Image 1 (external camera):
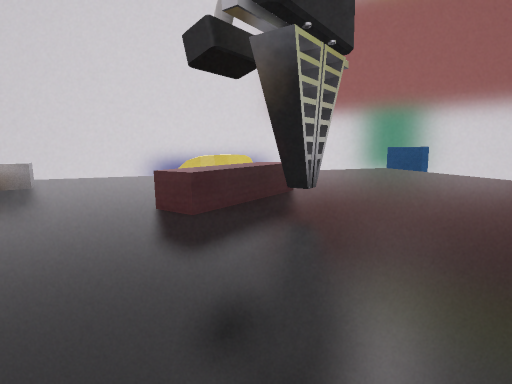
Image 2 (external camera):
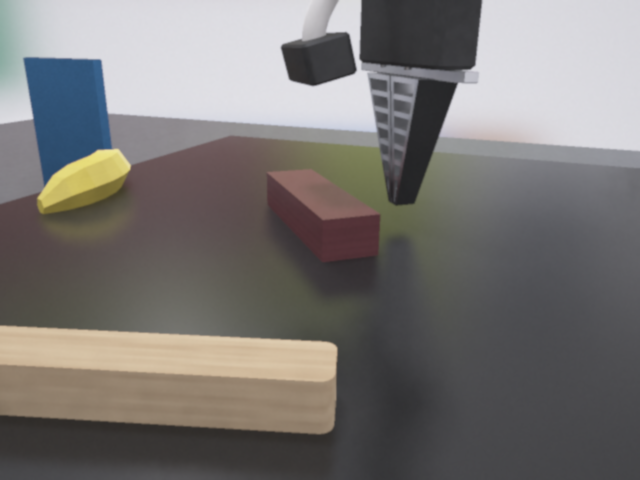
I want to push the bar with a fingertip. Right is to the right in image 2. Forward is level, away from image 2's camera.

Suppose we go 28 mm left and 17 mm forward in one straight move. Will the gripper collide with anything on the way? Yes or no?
No
